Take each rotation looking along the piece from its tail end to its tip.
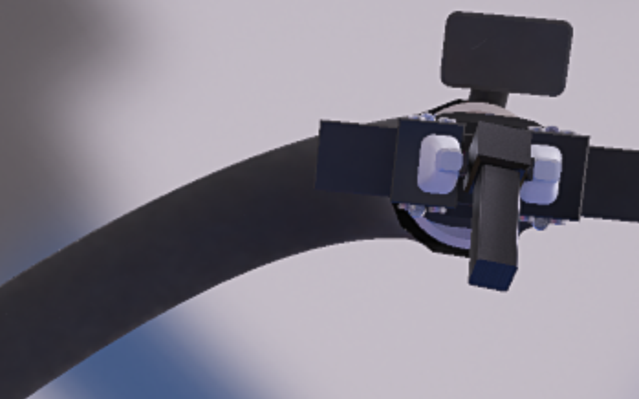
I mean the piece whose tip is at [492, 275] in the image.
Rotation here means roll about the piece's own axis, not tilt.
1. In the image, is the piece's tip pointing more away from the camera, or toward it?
Toward

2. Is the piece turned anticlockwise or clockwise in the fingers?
Anticlockwise
